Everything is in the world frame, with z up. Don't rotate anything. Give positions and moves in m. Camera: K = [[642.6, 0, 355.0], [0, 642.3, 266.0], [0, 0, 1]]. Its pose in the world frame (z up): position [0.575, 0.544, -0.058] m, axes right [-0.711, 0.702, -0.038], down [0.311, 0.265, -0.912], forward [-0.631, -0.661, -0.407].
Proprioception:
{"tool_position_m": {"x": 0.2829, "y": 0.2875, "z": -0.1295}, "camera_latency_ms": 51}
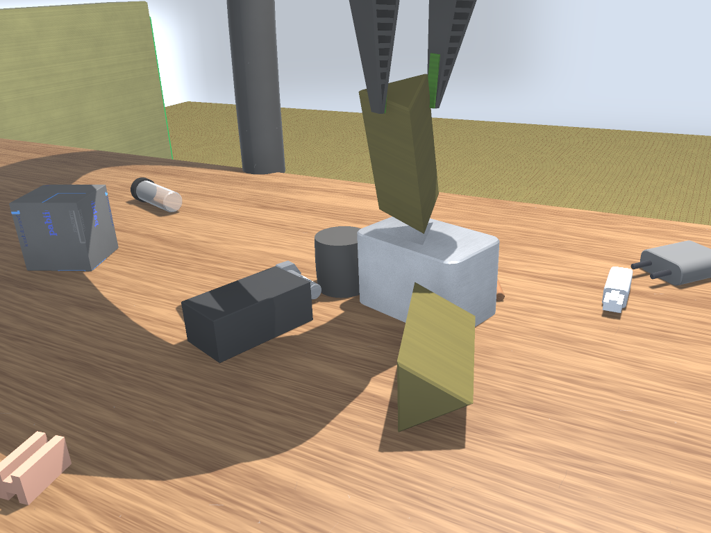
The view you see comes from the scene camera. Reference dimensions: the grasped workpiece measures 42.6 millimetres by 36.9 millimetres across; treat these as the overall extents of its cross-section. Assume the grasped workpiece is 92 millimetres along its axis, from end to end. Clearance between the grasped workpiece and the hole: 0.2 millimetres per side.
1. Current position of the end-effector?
{"x": 0.2829, "y": 0.2875, "z": -0.1295}
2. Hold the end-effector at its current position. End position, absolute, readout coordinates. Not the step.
{"x": 0.2829, "y": 0.2875, "z": -0.1295}
